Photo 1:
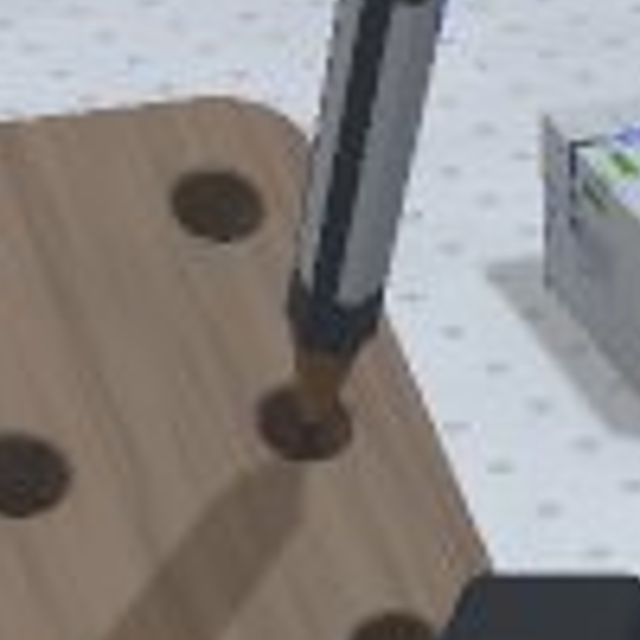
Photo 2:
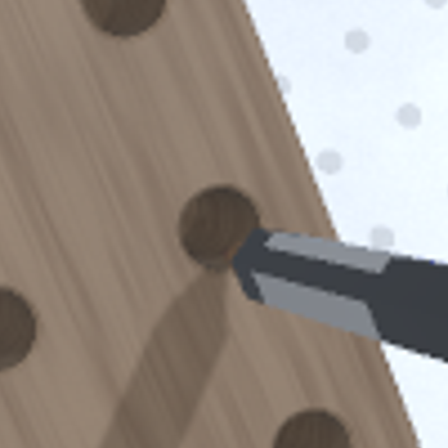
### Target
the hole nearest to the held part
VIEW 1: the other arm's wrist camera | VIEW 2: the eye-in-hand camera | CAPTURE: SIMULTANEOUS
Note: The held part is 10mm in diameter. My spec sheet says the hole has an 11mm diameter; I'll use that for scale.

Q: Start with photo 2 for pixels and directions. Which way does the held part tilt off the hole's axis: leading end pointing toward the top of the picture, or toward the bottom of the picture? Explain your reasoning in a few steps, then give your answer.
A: Leading end at [225, 254]
50 mm back along its center line: [331, 281]
If it were straight, that would be at [323, 293]
The difference has a component of 11.7 px toward the top of the picture
At about 8.86 px/mm, that's 11.7 / 8.86 = 1.3 mm
Its back end leans asin(1.3 / 50) = 1° that way, so its leading end points toward the bottom of the picture
Answer: down
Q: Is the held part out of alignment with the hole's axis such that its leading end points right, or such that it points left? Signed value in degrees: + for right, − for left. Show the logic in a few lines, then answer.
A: Leading end at [225, 254]
50 mm back along its center line: [331, 281]
If it were straight, that would be at [323, 293]
The difference has a component of 8.0 px right
At about 8.56 px/mm, that's 8.0 / 8.56 = 0.9 mm
Its back end leans asin(0.9 / 50) = 1° that way, so its leading end points left
Answer: -1
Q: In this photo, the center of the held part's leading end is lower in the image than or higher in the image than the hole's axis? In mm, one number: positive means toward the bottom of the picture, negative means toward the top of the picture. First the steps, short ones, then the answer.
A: Leading end at [225, 254], hole at [222, 229]
Gap along the axis ≈ 0.2 mm
Pushed straight in, it lands at [225, 254]
Its miss has a component of 24.1 px toward the bottom of the picture
Scale that way ≈ 7.53 px/mm
Offset = 24.1 / 7.53 = 3.2 mm
Answer: 3.2
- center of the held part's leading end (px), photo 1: [307, 442]
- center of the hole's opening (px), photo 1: [306, 420]
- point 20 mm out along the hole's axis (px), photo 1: [322, 319]
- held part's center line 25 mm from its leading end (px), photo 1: [332, 311]
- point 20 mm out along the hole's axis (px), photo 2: [257, 242]
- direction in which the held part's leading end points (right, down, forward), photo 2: [-0.30, -0.17, 0.94]
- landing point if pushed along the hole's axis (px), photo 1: [307, 442]
